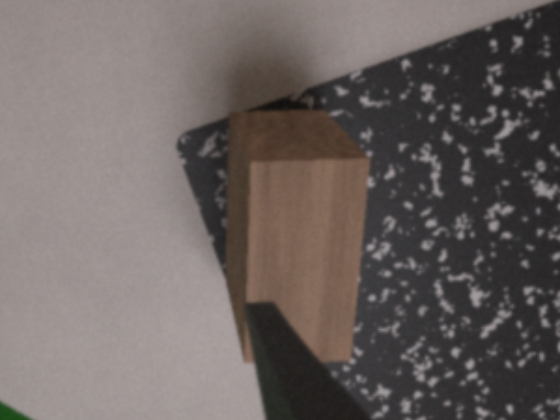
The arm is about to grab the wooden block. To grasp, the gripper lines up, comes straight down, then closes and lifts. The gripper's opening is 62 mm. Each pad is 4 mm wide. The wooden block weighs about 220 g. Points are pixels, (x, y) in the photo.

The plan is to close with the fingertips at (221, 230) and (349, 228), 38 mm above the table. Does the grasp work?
Yes.
